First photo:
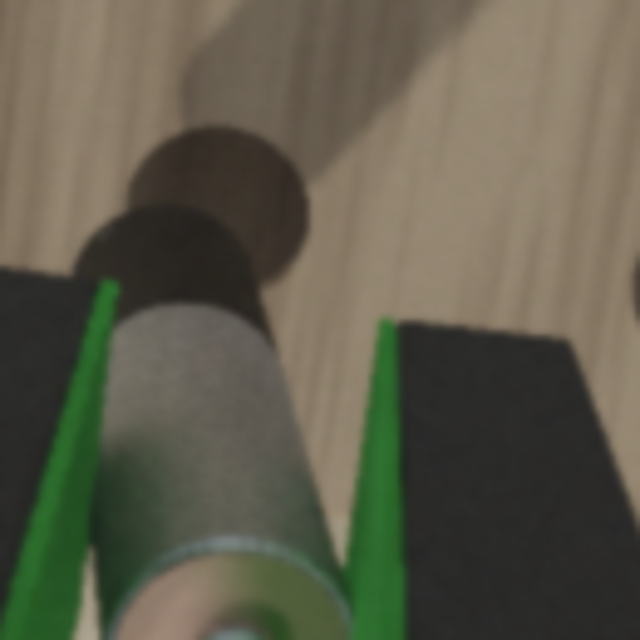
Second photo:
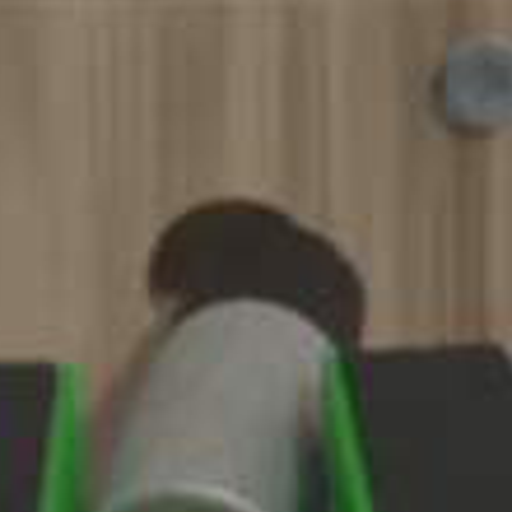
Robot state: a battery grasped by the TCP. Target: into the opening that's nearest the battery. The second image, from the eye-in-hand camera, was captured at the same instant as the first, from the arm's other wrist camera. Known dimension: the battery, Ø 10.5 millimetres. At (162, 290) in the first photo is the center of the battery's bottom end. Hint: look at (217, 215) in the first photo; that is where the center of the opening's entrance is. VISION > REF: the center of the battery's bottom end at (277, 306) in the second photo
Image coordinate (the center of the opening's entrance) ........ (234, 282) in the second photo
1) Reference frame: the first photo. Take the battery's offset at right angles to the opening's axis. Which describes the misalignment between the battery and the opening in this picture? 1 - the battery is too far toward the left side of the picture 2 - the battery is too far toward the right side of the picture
1
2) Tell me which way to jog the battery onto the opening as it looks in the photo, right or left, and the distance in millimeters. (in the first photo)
Right, 2 millimeters
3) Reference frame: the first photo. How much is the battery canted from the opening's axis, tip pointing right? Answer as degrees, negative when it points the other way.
-8
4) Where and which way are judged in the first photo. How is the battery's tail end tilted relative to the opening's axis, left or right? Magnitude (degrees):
8° right
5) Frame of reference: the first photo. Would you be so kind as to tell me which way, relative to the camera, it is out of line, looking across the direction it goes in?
Away from the camera
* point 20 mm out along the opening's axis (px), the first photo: (196, 331)
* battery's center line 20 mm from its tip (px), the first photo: (188, 429)
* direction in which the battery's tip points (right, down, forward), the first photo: [-0.13, -0.18, 0.98]
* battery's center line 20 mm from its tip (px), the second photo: (241, 416)
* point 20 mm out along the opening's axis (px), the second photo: (243, 378)
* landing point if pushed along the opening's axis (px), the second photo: (270, 259)
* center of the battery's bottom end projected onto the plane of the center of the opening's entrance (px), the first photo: (175, 232)
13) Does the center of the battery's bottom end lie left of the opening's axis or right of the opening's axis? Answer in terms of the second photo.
right
